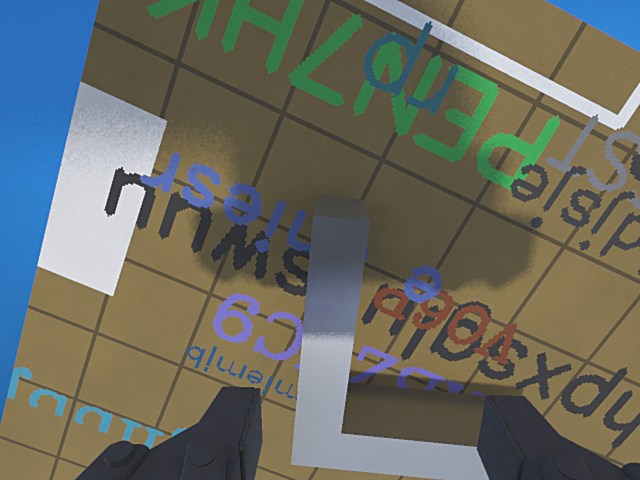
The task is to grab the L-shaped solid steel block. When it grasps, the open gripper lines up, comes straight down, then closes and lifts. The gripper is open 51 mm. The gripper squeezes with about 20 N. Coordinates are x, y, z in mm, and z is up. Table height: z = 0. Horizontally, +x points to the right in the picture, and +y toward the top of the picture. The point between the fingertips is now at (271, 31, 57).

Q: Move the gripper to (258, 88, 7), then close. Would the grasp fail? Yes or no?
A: Yes
